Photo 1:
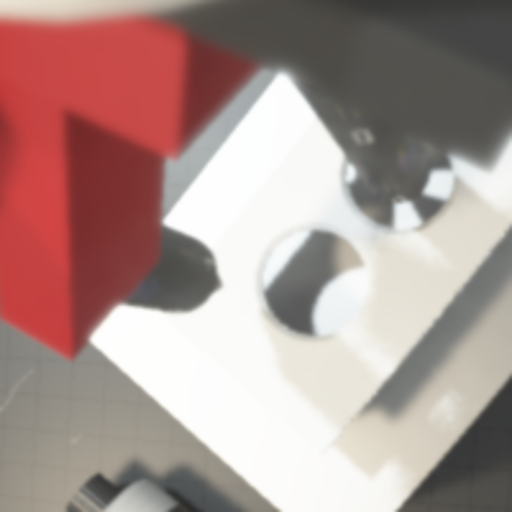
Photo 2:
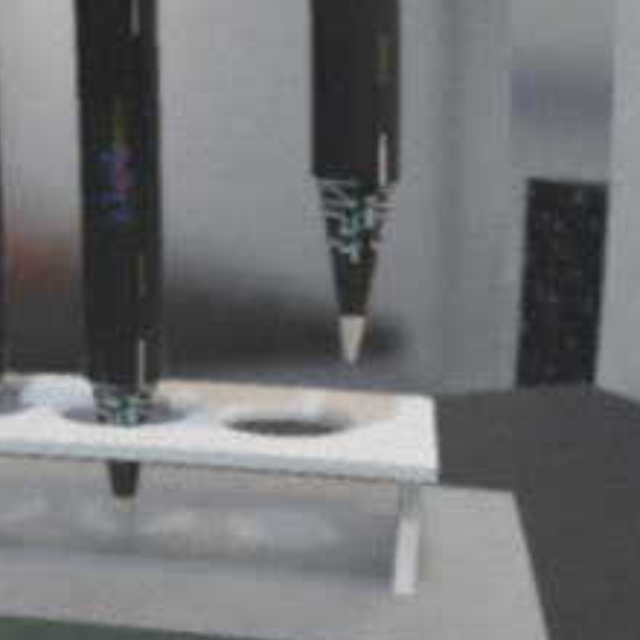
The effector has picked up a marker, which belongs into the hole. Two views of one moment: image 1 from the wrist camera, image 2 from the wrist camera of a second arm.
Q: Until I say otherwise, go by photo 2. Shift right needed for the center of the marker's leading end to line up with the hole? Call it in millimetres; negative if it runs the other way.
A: -10.5
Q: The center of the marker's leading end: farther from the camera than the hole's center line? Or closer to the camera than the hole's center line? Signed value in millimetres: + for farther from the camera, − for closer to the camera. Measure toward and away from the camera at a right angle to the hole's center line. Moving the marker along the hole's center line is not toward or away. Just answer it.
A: -11.6
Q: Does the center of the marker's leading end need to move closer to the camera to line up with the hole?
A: No
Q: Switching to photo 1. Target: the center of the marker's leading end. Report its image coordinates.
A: (221,285)
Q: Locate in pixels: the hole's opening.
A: (313,281)
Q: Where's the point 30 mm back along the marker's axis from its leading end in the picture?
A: (175,272)
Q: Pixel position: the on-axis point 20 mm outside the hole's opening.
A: (295,273)
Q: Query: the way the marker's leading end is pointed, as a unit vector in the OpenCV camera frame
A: [0.36, 0.05, 0.93]
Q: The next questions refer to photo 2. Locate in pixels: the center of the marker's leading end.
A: (350,359)
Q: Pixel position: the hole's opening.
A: (283,418)
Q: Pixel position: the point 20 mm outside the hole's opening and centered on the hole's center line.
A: (286,301)
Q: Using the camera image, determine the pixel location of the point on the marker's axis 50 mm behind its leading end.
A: (355,37)
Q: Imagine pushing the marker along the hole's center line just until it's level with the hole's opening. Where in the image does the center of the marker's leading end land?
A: (346,440)
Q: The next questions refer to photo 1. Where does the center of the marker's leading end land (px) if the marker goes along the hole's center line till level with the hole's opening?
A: (237,290)
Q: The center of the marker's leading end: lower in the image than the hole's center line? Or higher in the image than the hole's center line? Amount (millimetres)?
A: Lower, 1.4 mm
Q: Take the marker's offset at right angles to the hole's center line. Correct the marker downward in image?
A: No
